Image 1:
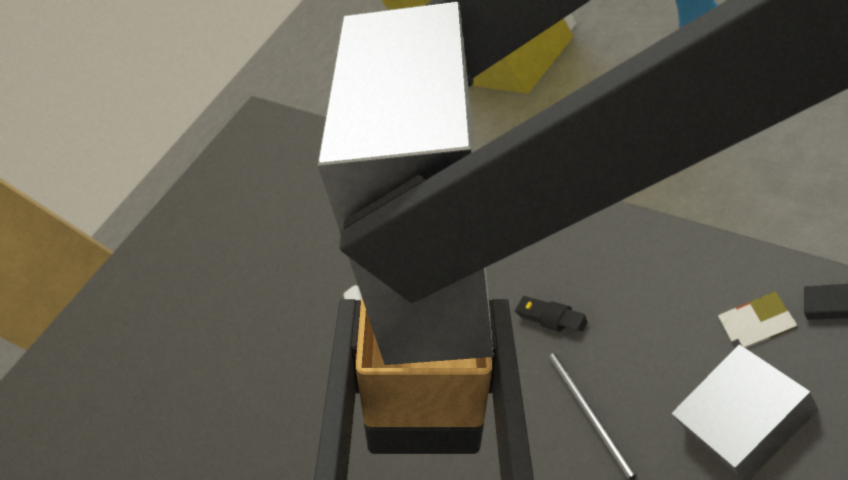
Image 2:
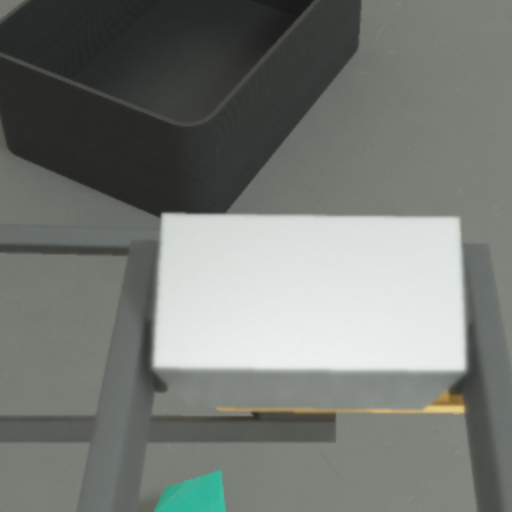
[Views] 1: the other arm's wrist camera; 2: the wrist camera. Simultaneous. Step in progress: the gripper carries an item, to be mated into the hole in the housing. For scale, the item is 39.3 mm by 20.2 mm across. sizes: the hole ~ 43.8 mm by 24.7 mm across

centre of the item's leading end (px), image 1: (437, 279)
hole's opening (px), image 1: (424, 281)
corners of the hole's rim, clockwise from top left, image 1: (373, 211), (474, 211), (486, 368), (361, 368)
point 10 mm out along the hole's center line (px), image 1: (424, 251)
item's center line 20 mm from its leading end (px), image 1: (424, 210)
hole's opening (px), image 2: (341, 334)
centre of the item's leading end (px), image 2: (307, 349)
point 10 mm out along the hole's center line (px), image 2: (343, 332)
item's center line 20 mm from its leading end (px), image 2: (308, 329)
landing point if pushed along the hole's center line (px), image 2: (307, 349)
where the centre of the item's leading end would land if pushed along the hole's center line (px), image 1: (436, 304)
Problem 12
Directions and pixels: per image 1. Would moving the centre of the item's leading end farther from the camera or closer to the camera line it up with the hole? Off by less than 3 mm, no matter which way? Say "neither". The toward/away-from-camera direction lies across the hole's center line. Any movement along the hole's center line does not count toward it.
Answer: farther
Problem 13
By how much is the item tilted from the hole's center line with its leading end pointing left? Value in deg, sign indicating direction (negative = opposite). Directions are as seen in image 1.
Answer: -8
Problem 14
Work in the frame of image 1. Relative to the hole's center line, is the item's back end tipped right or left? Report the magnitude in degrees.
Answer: 8° left
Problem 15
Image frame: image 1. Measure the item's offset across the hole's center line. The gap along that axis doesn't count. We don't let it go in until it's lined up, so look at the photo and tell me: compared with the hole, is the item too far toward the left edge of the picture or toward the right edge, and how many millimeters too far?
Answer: Toward the right edge, 3 mm
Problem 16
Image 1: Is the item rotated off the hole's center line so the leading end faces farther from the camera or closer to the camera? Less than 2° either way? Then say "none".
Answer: none
